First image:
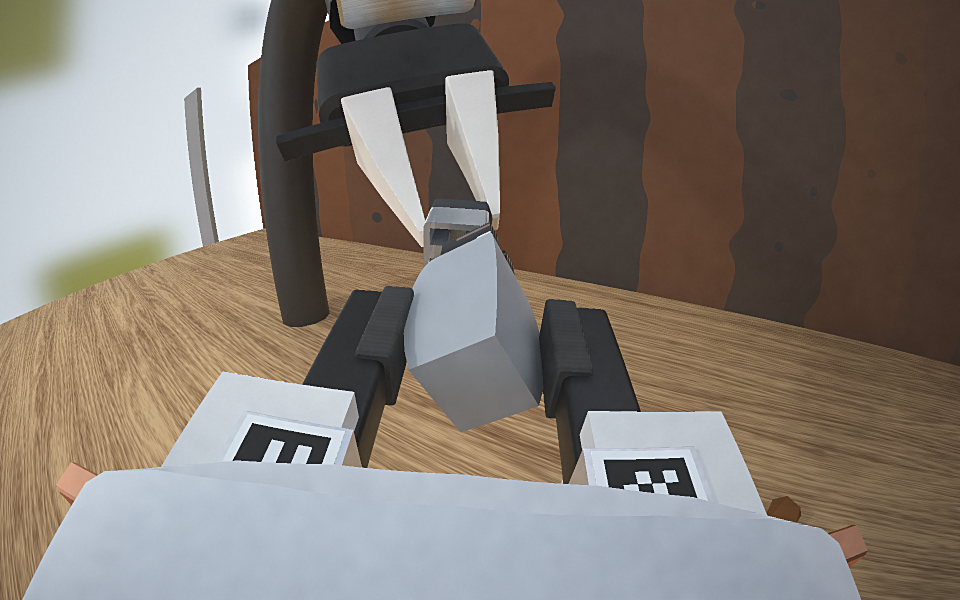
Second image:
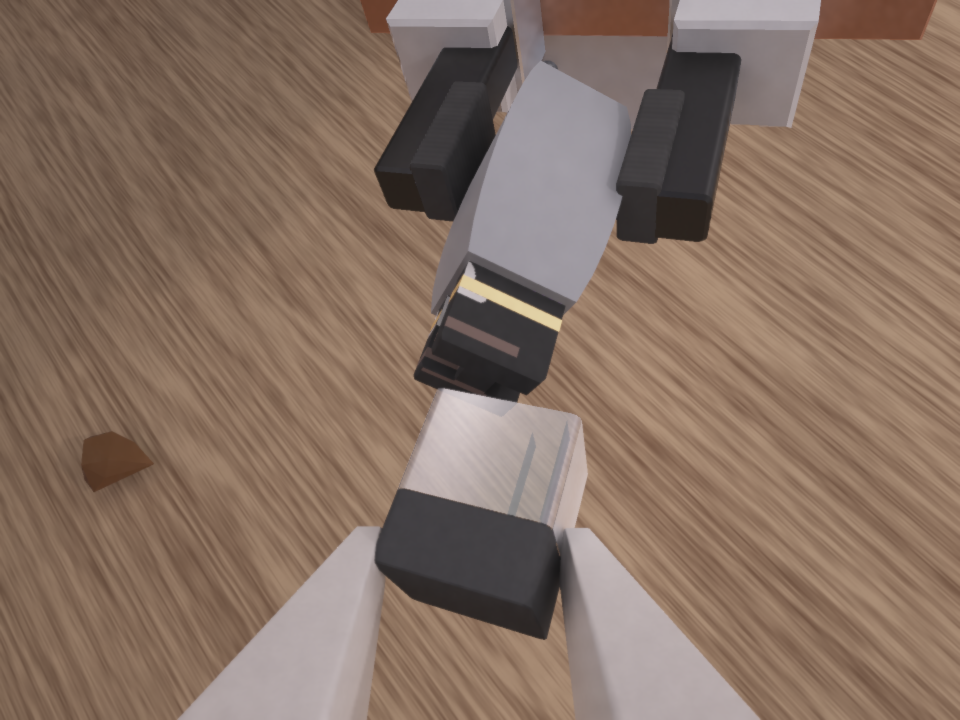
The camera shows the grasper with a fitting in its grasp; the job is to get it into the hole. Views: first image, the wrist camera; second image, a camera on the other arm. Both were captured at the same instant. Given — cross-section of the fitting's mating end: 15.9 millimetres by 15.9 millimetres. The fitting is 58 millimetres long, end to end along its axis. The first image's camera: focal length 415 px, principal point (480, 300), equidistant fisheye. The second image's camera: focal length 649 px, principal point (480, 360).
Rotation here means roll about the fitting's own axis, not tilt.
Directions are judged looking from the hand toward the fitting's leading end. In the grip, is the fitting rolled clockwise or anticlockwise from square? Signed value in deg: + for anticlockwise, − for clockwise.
31
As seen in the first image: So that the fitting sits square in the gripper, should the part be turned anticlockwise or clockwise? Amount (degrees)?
31° clockwise
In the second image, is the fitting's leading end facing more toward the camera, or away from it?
toward
